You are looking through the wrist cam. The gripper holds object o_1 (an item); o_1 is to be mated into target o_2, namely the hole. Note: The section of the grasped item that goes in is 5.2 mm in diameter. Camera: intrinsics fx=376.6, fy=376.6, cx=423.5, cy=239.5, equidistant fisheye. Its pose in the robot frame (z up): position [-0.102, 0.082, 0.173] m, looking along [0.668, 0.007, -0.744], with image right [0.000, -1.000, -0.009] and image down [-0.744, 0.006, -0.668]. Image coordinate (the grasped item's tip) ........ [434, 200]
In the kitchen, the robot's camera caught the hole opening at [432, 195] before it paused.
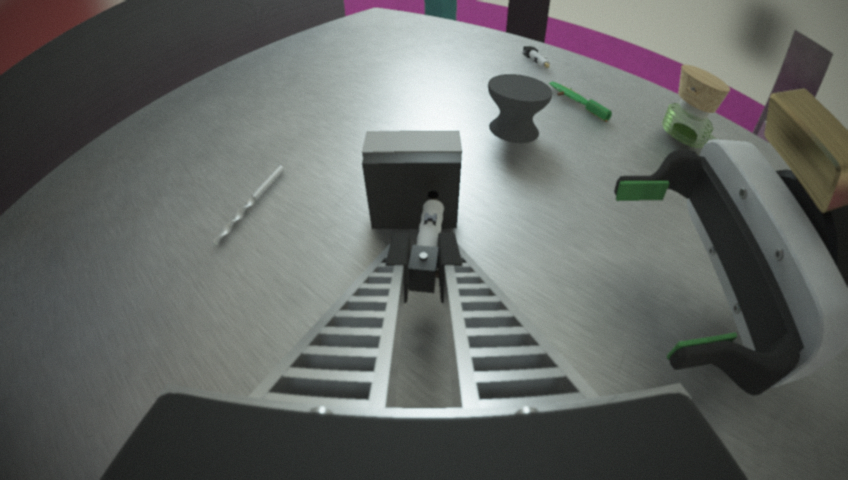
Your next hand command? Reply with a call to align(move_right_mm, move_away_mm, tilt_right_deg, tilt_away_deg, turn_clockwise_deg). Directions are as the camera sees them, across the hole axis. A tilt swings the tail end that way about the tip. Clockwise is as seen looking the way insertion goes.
align(-0.9, 1.1, 7, 6, 0)
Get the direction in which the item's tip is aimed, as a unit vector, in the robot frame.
[0.99, -0.12, -0.10]
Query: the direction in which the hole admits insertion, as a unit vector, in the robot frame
[1.00, 0.00, 0.00]
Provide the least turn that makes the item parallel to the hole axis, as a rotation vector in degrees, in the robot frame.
[0, -6, 7]
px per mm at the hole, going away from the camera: 1.5
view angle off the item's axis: 37 deg
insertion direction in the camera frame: [0.00, -0.74, 0.67]
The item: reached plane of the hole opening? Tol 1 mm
no
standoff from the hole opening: 5.1 mm
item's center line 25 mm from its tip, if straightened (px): [435, 237]
